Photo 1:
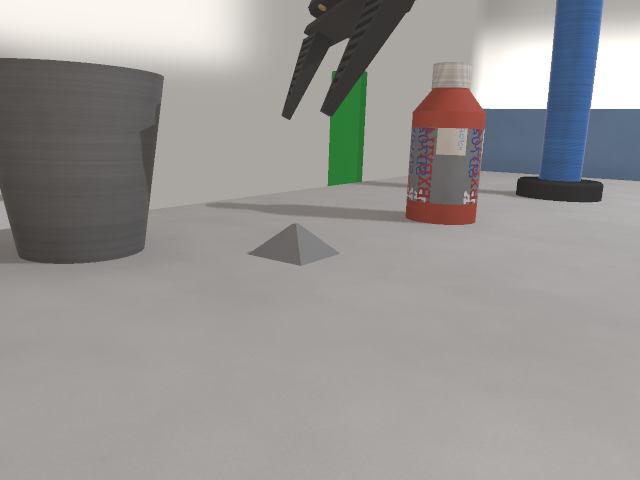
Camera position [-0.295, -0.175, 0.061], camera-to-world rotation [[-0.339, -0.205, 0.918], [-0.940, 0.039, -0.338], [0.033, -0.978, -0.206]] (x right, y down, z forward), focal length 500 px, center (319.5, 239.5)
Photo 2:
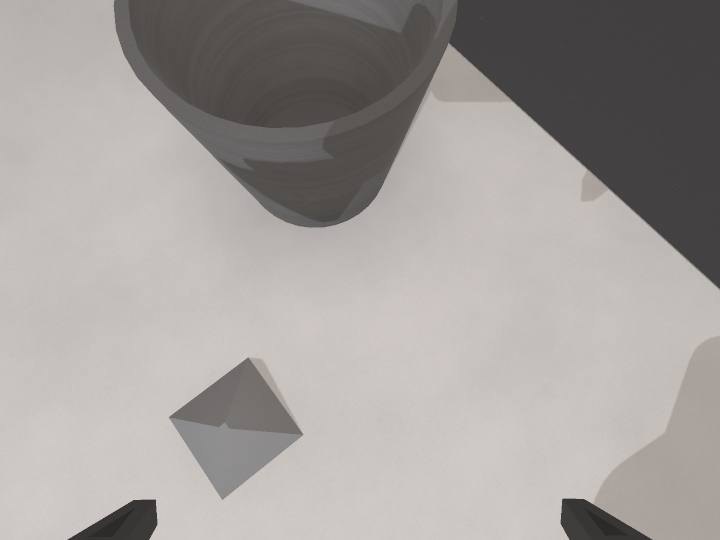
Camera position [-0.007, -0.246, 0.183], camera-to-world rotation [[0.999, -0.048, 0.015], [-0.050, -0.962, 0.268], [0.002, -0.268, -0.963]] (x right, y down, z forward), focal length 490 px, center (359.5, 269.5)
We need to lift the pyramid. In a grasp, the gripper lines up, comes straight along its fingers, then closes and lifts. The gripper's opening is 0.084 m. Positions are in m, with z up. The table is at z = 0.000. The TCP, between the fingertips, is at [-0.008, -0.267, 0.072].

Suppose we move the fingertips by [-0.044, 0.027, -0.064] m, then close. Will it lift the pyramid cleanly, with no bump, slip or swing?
No.

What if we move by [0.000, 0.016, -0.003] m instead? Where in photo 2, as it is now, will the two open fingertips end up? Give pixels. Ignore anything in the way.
[167, 428] and [545, 428]

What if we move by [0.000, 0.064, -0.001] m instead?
[173, 223] and [517, 223]

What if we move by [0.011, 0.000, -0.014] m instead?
[228, 497] and [586, 496]

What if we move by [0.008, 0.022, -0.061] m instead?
[254, 401] and [501, 400]

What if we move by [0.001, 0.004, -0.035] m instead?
[210, 471] and [512, 471]

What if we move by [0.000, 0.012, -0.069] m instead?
[237, 433] and [477, 433]

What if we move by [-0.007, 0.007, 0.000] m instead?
[124, 477] and [522, 476]
